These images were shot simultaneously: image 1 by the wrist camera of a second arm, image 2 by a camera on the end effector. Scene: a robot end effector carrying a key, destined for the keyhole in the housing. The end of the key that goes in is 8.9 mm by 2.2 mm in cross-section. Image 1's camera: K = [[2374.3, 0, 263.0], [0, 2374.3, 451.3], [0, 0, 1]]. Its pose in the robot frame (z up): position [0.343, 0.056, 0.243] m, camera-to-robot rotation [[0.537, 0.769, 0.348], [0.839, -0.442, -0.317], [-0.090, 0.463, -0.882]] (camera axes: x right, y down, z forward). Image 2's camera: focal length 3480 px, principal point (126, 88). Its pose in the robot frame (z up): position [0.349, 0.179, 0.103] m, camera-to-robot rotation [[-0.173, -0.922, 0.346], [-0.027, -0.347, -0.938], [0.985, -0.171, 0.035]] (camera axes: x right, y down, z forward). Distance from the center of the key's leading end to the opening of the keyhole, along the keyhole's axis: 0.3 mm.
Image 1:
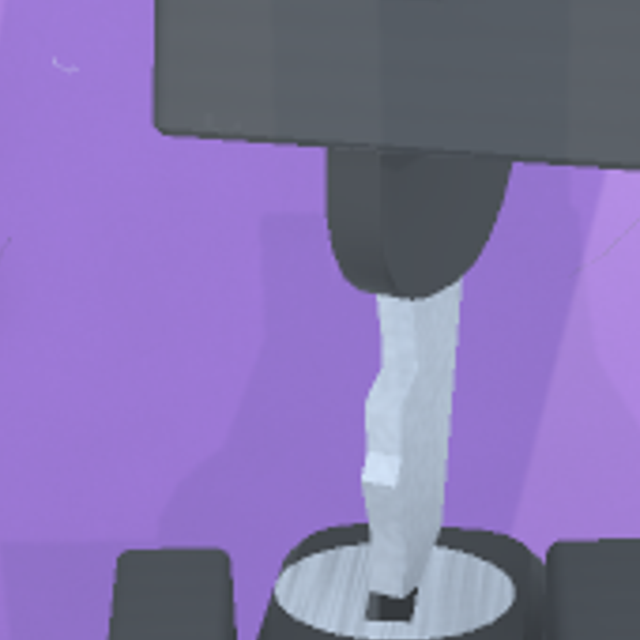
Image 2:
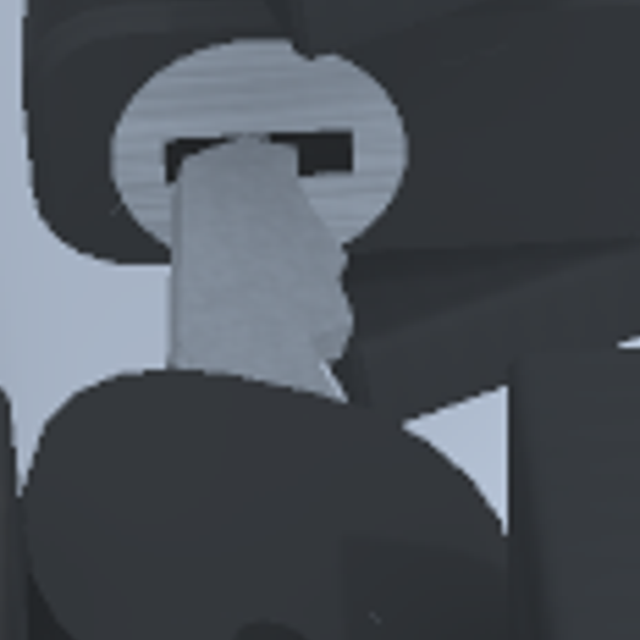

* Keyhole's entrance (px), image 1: (394, 589)
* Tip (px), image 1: (394, 587)
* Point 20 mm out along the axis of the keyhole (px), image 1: (398, 281)
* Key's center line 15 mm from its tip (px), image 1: (412, 357)
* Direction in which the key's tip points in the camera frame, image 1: [-0.05, 0.95, 0.32]
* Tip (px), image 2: (264, 159)
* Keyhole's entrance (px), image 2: (258, 156)
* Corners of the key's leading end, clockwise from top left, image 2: (244, 136), (296, 147), (283, 181), (233, 170)
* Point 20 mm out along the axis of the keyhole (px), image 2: (276, 431)
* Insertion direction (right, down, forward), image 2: [-0.01, -0.62, 0.78]
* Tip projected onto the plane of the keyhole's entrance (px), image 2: (264, 155)
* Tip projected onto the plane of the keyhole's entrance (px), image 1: (394, 591)

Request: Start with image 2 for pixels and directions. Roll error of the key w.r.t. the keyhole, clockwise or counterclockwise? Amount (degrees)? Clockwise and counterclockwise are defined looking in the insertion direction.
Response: 18 deg clockwise

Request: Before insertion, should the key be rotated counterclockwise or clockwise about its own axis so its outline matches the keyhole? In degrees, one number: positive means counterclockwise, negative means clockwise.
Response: 18

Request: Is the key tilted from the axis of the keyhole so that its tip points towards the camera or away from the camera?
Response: Away

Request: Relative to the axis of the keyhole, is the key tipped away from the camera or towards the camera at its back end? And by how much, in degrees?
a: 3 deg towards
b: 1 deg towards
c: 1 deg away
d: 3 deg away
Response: a

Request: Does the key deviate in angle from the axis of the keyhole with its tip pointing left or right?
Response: Right

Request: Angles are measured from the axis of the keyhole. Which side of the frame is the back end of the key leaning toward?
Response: Left

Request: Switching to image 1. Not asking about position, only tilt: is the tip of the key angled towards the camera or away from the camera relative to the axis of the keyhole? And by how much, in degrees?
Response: 2 deg towards

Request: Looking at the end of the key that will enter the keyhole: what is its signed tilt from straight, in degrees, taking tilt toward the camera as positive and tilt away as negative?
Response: 2°
